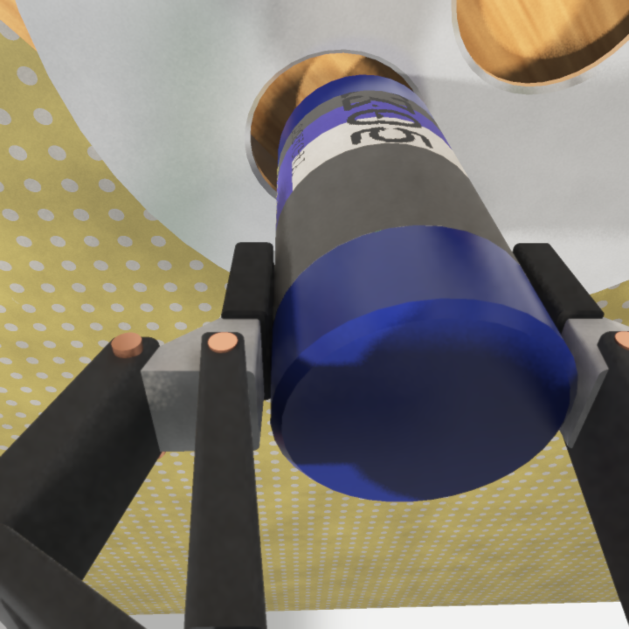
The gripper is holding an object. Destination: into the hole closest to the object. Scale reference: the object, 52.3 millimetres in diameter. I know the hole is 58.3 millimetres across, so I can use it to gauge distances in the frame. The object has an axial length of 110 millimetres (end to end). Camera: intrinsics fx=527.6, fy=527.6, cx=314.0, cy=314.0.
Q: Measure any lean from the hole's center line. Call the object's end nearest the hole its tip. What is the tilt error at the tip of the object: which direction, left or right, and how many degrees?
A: Left, 2°

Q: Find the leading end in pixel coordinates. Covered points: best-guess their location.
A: (357, 156)

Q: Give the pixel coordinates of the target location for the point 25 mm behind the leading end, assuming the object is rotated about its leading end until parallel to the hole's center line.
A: (364, 203)

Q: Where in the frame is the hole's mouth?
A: (337, 145)

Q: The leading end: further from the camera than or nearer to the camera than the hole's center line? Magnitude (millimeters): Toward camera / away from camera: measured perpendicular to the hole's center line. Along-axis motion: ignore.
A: 1.9 mm further

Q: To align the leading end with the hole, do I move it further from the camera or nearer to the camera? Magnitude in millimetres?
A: 1.9 mm nearer

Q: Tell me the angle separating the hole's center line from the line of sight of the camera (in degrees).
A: 31

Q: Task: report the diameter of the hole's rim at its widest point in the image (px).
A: 176

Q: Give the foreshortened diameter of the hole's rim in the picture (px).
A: 157

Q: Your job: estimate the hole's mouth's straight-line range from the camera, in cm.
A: 18.6 cm

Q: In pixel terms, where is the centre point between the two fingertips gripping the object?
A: (389, 284)

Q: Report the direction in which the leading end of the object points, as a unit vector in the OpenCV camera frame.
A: [-0.04, -0.64, 0.76]

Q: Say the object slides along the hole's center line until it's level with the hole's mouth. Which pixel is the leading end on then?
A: (356, 147)

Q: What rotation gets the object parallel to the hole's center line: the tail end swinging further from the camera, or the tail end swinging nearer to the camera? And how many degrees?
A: 8 degrees further

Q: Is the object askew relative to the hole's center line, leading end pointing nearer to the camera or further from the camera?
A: further

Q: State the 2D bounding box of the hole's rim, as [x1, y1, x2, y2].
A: [250, 55, 424, 214]
